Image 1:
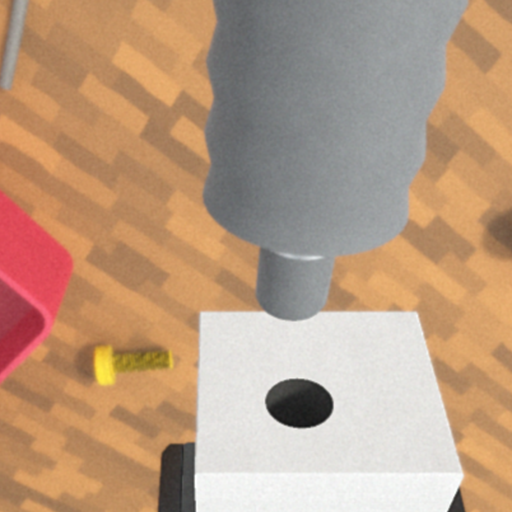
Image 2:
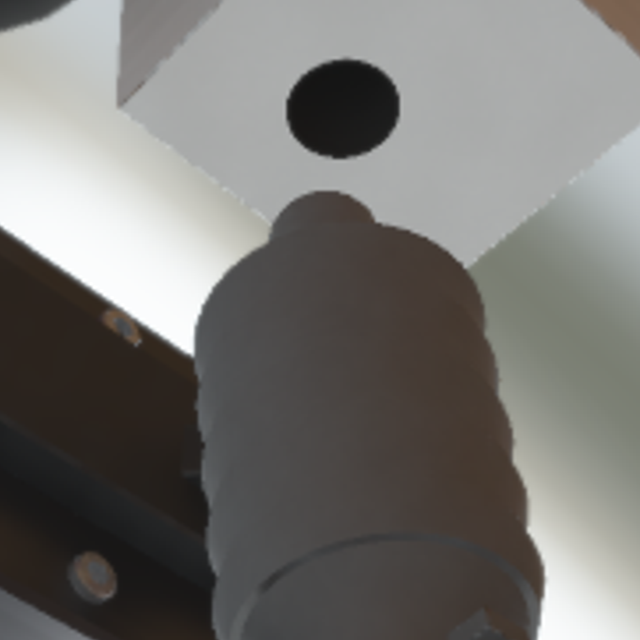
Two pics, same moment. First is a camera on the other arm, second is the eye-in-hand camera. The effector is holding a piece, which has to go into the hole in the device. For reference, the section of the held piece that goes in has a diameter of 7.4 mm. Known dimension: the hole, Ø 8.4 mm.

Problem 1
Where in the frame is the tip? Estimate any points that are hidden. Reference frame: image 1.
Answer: (290, 300)
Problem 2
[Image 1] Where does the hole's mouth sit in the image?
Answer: (299, 402)
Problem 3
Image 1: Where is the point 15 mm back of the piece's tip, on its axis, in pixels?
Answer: (311, 159)
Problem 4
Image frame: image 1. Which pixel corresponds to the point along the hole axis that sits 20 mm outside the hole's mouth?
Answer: (317, 265)
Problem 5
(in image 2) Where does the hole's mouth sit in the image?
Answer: (342, 110)
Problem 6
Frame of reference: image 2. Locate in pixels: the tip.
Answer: (322, 231)
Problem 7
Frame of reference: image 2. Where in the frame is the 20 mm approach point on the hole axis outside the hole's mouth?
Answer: (357, 282)
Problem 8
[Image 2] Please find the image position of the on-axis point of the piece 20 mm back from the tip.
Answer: (353, 435)
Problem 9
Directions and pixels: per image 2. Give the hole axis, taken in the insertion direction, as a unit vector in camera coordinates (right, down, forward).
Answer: [0.00, -0.76, 0.65]
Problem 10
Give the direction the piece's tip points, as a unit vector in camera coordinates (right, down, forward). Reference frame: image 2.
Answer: [-0.05, -0.77, 0.64]
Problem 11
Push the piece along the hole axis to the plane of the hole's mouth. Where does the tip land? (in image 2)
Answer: (313, 95)
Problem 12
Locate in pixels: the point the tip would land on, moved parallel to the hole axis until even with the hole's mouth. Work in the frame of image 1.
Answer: (279, 406)
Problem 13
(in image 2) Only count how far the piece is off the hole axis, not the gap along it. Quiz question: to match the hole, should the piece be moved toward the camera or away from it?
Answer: Away from it
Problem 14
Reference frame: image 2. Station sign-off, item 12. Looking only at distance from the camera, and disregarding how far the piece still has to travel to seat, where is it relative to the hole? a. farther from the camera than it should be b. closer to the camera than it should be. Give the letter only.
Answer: b
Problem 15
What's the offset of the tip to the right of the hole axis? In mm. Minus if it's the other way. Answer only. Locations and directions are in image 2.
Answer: -2.1
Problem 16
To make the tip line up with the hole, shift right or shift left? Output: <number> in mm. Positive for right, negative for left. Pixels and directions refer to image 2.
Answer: 2.1
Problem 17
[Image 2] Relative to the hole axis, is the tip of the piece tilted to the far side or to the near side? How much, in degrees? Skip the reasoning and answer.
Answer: 1° to the near side
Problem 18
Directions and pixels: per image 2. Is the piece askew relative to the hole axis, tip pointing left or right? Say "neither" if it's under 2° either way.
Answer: Left
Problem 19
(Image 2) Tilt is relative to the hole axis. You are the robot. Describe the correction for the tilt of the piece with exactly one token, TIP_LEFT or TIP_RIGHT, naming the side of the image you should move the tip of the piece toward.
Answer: TIP_RIGHT
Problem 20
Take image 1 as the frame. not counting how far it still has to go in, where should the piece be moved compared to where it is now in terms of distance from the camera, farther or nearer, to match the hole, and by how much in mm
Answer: farther, 0.9 mm
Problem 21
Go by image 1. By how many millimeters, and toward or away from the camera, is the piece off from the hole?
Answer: 0.9 mm toward the camera.
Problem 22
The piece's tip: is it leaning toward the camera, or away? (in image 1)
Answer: toward
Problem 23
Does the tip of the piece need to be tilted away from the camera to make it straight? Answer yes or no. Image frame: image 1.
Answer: yes
